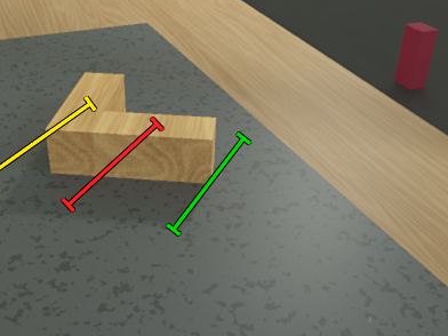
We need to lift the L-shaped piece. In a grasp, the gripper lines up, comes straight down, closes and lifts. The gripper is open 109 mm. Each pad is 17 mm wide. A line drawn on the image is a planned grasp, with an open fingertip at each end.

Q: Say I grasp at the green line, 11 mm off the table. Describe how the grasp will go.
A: It slips out as the fingers close.
